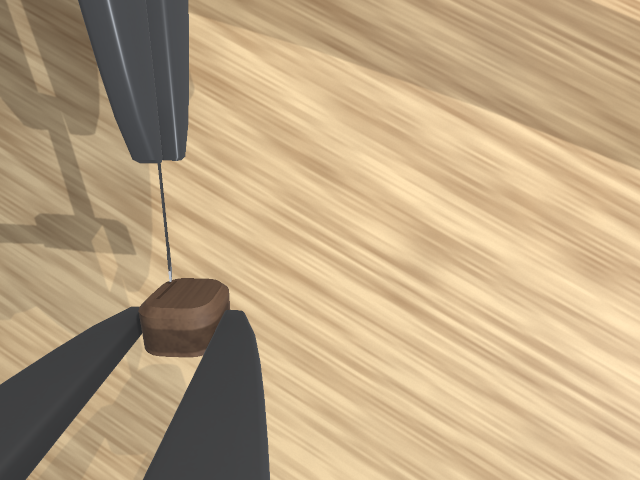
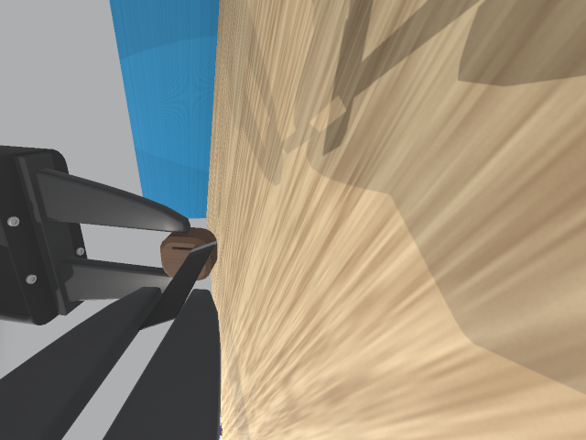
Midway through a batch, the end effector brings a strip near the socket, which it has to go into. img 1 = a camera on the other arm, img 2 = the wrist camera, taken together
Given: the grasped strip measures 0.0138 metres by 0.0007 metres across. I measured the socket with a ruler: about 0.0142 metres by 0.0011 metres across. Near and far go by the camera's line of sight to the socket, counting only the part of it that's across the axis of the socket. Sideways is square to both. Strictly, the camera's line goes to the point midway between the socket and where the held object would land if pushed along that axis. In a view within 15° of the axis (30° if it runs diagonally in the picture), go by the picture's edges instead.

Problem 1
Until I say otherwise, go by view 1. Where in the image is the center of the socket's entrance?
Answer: (167, 288)
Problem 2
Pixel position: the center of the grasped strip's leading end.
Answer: (170, 275)
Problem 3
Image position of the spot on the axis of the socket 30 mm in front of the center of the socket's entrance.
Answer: (155, 202)
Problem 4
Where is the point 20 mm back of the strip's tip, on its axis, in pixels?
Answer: (165, 222)
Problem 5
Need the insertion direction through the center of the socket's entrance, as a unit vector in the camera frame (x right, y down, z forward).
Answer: [-0.02, 0.95, 0.31]
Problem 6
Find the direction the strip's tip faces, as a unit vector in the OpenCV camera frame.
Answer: [-0.02, 0.96, 0.28]
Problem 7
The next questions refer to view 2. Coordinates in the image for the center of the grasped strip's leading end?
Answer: (204, 245)
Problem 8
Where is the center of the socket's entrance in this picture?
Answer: (186, 248)
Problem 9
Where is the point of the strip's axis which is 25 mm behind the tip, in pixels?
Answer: (189, 270)
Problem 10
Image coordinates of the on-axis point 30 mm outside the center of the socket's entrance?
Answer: (160, 280)
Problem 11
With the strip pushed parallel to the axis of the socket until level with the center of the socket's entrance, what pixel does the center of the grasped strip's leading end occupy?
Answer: (204, 245)
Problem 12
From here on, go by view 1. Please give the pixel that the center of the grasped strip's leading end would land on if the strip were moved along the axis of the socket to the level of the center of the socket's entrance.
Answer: (171, 277)
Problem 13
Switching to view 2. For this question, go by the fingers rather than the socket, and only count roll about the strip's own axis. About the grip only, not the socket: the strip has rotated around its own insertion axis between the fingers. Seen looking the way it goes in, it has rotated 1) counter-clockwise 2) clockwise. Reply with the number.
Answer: 1
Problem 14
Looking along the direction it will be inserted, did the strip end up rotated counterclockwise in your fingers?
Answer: Yes
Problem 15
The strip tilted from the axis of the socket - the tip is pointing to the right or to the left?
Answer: Left
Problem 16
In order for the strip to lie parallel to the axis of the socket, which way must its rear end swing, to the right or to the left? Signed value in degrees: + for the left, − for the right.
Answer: 1.8
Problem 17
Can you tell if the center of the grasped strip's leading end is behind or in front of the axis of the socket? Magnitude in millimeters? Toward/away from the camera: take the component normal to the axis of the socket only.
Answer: 8 mm in front
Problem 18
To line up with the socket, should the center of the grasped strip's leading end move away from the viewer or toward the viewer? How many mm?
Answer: 8 mm away
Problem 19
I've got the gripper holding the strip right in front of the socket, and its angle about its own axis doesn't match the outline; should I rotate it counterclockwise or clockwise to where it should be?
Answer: Rotate it 23.9° clockwise.
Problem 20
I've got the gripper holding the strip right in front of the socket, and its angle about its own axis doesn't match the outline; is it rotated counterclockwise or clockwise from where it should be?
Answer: It's rotated 23.9° counterclockwise from where it should be.
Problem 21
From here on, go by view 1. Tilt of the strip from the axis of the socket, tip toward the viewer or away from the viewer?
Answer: Toward
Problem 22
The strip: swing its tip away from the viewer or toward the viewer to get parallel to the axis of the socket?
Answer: Away
